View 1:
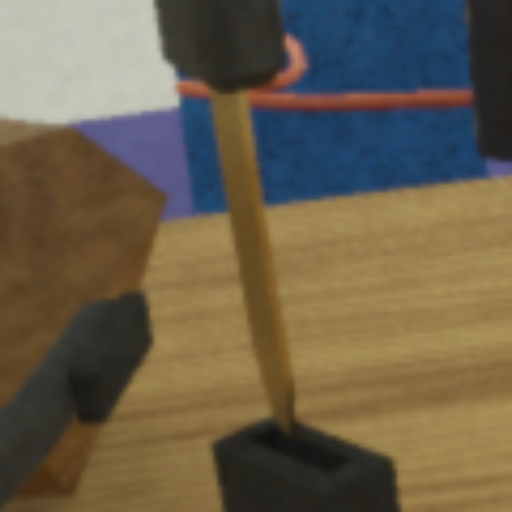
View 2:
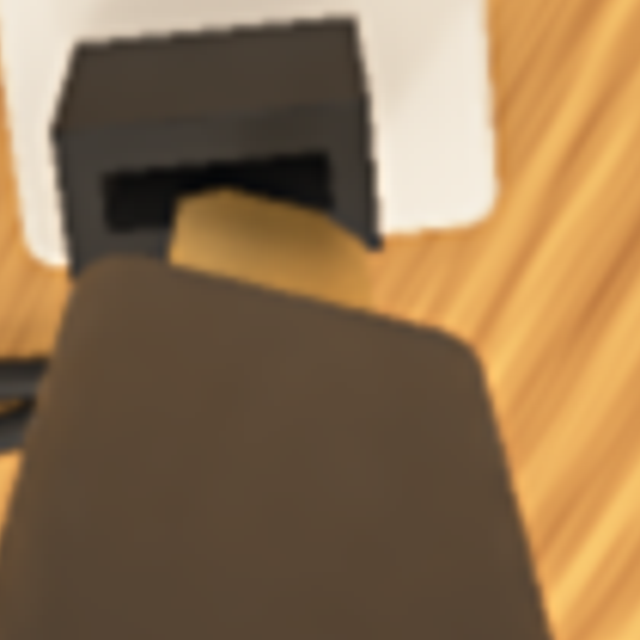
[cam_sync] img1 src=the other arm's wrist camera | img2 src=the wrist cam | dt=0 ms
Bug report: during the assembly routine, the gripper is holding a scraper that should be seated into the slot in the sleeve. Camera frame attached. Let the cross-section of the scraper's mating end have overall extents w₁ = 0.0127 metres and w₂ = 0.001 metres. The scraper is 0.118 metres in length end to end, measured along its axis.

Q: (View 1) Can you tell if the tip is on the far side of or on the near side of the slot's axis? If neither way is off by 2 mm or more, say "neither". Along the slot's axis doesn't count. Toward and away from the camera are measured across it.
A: far side

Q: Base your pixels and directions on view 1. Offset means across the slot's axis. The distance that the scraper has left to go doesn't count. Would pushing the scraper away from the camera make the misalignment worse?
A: Yes

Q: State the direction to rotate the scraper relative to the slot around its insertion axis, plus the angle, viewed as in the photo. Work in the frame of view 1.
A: counterclockwise, 19.2°

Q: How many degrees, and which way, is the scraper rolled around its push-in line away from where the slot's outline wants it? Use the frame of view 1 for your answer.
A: 19.2° clockwise.

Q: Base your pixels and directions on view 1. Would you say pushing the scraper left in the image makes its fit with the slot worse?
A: Yes
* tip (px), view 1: (284, 427)
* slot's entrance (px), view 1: (298, 448)
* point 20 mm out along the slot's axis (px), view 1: (275, 289)
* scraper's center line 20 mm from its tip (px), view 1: (256, 272)
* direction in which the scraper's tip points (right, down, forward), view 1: [0.08, 0.92, 0.40]
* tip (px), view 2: (272, 206)
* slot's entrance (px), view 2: (217, 192)
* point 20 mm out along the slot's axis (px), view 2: (214, 271)
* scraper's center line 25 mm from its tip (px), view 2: (271, 292)
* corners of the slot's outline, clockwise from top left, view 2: (99, 172), (330, 149), (335, 212), (106, 234)
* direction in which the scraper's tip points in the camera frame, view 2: [-0.01, -0.39, 0.92]
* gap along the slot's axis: 1.4 mm
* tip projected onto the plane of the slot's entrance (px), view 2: (272, 201)
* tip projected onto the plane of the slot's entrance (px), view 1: (286, 437)

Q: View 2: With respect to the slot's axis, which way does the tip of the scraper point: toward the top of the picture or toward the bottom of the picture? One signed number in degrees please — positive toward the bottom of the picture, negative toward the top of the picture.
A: 2.4

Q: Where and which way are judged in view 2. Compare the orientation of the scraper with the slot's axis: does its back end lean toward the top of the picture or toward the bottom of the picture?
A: up

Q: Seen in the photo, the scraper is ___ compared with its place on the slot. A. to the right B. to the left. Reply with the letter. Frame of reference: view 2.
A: A

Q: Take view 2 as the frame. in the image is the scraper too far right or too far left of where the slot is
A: too far right
